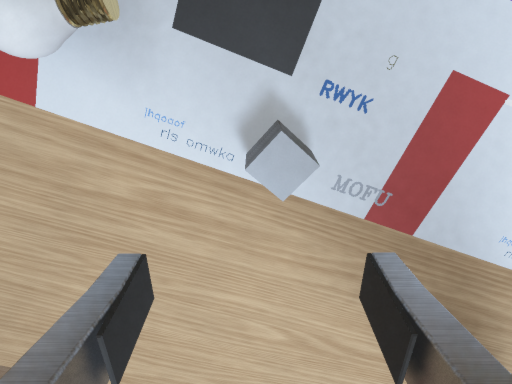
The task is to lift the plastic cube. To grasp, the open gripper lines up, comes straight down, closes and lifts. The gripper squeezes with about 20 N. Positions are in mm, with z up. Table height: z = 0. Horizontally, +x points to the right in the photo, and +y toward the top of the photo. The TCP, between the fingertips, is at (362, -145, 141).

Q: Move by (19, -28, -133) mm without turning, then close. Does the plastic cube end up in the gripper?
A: No.

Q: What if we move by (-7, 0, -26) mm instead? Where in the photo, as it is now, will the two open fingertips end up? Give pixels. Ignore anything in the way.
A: (153, 240) and (331, 240)

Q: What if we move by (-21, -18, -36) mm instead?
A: (137, 258) and (297, 257)

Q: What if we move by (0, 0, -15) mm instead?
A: (160, 254) and (352, 253)

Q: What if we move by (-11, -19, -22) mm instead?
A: (147, 276) and (320, 276)

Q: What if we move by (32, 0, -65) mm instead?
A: (237, 203) and (380, 203)

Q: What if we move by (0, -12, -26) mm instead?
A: (170, 261) and (342, 260)

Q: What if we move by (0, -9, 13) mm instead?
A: (143, 318) and (369, 317)

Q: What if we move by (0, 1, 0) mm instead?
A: (150, 275) and (362, 274)
